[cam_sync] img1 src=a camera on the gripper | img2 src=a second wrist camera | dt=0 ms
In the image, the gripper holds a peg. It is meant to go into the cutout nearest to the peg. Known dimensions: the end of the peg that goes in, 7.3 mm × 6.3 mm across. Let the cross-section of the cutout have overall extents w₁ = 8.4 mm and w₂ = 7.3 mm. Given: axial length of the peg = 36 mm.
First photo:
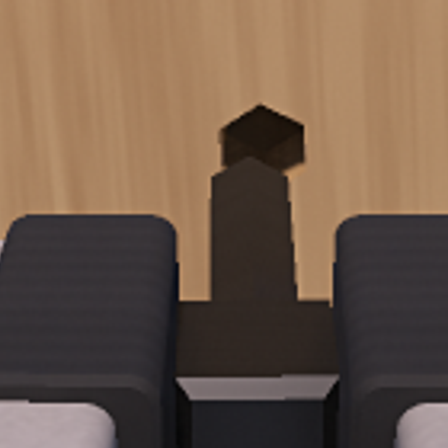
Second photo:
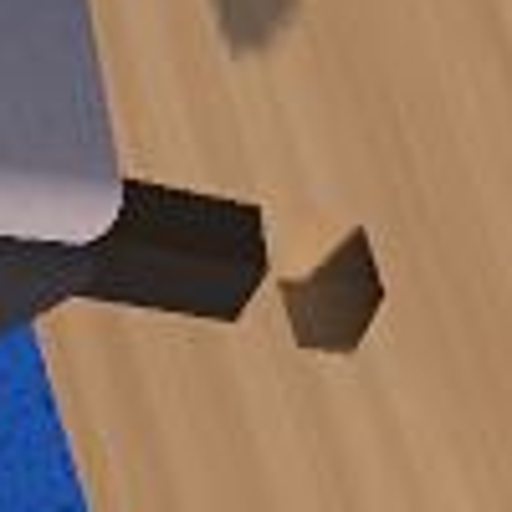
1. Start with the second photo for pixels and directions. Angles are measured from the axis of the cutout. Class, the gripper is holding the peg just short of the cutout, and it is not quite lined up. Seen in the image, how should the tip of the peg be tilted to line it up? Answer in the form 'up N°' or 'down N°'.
up 7°
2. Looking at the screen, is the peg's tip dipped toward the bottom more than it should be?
Yes
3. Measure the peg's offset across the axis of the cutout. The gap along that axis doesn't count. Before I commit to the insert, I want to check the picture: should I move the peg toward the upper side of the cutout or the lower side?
Move it toward the lower side in the picture.
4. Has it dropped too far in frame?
No
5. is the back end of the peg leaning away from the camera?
yes
